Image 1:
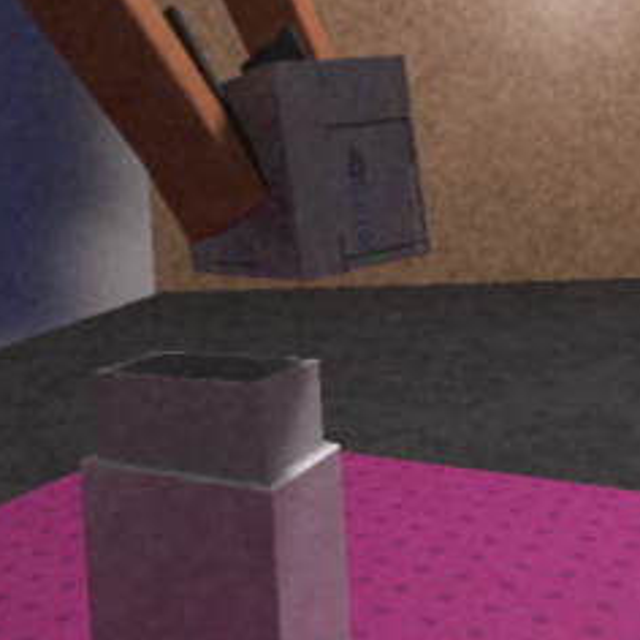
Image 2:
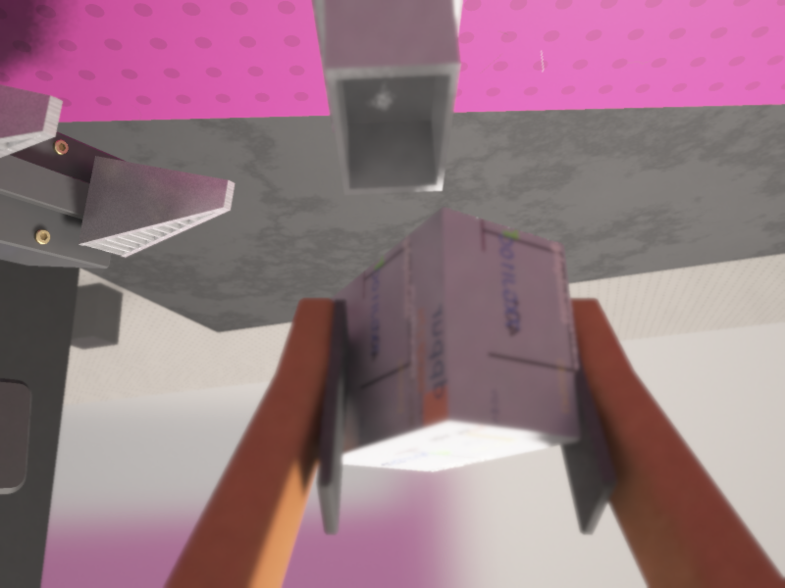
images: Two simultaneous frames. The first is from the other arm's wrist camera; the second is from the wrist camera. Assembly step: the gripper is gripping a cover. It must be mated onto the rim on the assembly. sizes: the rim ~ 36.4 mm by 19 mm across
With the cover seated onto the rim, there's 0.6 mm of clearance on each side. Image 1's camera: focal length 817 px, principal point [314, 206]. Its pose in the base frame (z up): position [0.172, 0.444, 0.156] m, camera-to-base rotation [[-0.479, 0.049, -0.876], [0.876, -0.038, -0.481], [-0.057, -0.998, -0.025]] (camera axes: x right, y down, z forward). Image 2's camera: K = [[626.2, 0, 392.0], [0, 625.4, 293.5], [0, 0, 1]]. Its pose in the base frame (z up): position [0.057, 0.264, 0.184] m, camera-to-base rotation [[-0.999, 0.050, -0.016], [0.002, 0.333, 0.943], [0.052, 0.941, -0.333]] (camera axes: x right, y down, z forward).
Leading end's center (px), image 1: [302, 264]
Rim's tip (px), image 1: [204, 366]
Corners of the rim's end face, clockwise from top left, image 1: [91, 372], [159, 350], [318, 360], [261, 385]
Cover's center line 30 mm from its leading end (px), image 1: [278, 94]
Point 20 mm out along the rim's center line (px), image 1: [197, 254]
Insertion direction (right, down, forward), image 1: [0.06, 1.00, 0.02]
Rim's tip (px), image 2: [393, 139]
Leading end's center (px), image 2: [434, 273]
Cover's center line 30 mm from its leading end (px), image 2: [438, 437]
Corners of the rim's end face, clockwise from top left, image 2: [325, 69], [460, 63], [441, 190], [344, 195]
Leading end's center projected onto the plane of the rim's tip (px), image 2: [428, 189]
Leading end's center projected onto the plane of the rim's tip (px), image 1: [308, 363]
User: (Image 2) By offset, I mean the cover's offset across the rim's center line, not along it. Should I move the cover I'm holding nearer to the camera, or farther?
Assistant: I should move it nearer.
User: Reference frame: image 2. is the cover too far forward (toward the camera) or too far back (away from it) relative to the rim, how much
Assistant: too far back, 18 mm
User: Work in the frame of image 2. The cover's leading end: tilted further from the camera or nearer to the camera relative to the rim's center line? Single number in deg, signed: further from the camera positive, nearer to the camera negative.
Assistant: 4
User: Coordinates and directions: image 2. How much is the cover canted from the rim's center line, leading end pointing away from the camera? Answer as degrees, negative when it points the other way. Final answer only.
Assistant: 4
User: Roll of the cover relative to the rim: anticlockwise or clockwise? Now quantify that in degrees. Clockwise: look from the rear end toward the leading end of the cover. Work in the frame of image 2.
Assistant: Clockwise, 29 deg
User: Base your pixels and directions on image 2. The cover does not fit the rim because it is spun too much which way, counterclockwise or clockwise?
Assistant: clockwise
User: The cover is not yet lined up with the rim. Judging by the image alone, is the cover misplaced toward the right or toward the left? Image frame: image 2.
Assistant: Toward the right
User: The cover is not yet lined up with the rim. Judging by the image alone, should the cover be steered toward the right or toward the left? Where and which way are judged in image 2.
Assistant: Toward the left
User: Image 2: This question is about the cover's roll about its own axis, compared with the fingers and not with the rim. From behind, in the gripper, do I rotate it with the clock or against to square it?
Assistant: against
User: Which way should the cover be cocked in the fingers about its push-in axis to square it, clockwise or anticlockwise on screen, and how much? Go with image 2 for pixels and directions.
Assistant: anticlockwise, 29°
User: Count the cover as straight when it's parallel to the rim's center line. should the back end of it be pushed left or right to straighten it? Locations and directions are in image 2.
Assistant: right
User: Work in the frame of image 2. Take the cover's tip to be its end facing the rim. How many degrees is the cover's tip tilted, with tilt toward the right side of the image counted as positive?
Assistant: 3°
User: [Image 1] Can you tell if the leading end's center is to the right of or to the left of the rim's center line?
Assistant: Right
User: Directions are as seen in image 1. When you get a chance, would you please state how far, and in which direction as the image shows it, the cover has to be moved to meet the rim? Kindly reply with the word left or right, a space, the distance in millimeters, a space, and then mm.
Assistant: left 18 mm
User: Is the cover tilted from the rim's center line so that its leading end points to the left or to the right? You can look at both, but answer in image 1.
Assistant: Right
